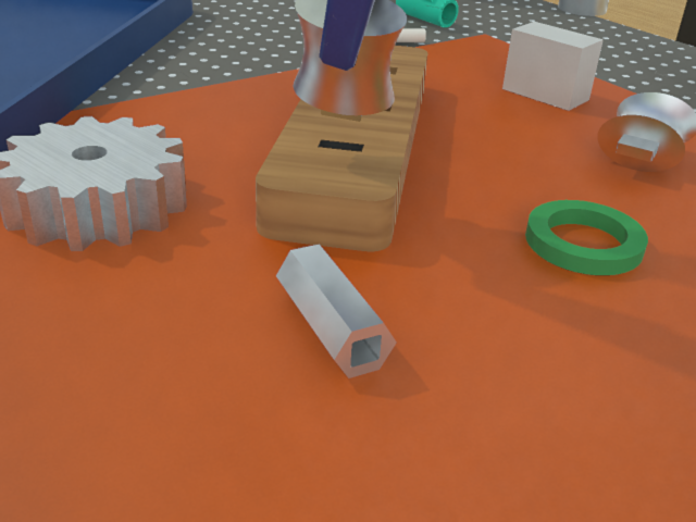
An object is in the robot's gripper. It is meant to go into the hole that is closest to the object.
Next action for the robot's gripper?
Swing the object's upper end 19° farther from the camera, pivoting on its lower end. Move the object 3 mm farther from the camera. Then push it straight in.

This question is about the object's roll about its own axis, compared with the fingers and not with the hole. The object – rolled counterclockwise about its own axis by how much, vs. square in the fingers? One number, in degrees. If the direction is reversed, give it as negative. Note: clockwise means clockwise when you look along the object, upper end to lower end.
4

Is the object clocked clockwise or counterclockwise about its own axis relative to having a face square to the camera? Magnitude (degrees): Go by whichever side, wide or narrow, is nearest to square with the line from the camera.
clockwise, 7°

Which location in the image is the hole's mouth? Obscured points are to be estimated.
(341, 145)

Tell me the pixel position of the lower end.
(341, 114)

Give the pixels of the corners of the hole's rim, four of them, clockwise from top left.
(320, 139), (364, 144), (361, 152), (317, 147)

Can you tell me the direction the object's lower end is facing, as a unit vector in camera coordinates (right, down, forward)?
[-0.07, 0.61, 0.79]

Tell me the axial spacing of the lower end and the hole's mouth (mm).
11 mm

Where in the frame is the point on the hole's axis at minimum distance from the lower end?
(342, 110)

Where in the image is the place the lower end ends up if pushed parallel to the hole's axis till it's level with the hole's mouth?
(340, 149)
